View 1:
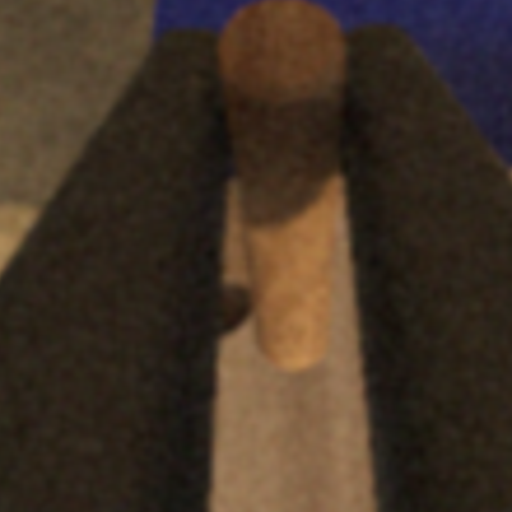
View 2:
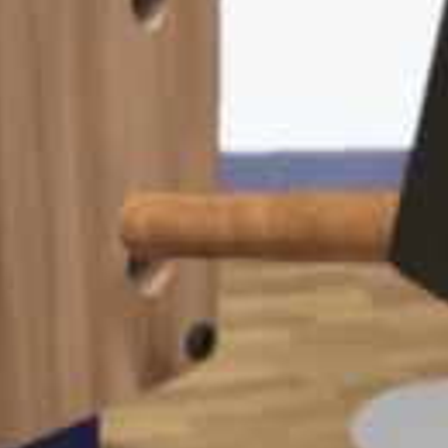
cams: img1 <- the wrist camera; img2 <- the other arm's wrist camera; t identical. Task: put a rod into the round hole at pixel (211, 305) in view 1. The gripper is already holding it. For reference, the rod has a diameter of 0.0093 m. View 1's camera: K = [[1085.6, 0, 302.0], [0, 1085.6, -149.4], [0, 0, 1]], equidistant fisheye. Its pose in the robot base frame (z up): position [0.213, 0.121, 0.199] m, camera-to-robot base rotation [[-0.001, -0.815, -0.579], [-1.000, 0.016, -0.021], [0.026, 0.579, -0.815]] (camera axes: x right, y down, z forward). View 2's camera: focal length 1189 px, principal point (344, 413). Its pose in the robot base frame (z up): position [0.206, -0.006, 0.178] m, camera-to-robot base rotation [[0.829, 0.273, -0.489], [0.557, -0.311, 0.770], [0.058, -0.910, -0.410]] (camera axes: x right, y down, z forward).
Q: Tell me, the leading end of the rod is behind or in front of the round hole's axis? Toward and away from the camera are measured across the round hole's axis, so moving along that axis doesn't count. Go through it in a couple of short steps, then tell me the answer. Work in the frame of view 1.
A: View 1: tip at (292, 337), round hole at (211, 305)
View 2: tip at (136, 226), round hole at (151, 260)
Let g be the gap along the axis, d the offset away from view 1's camera, and s the offset to the right in view 1
s ≈ 10.4 mm
In view 1 it looks -5.5 mm out along the axis: 0.51 g + 0.86 d - 0.06 s = -5.5
In view 2 it looks -3.4 mm out along the axis: 0.76 g + 0.29 d - 0.58 s = -3.4
Solving: g = 7.3 mm, d = -10.0 mm
=> in front

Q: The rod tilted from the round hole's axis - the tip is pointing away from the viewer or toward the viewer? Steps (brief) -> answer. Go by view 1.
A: If it were straight, the rod would be seen about 29° from end-on
It's seen about 18° from end-on
Its rear end leans 29 - 18 = 11° toward the viewer, so its tip points away from the viewer
=> away
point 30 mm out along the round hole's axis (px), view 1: (195, 177)
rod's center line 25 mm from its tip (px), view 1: (290, 268)
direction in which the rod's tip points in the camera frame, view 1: [0.00, 0.69, 0.73]
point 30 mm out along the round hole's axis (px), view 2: (302, 303)
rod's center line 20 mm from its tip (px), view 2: (242, 226)
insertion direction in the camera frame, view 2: [-0.83, -0.27, 0.49]
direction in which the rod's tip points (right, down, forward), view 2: [-0.83, -0.09, 0.55]
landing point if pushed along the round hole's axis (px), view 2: (101, 216)
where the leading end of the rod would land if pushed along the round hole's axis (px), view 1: (293, 362)

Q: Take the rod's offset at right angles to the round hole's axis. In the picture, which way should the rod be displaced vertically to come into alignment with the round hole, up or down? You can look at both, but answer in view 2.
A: Down
